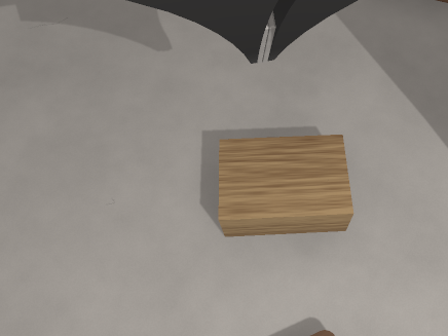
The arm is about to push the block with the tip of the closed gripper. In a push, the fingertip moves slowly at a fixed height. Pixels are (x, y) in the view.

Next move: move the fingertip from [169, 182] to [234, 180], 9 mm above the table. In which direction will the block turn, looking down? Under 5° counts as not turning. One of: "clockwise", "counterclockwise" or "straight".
straight
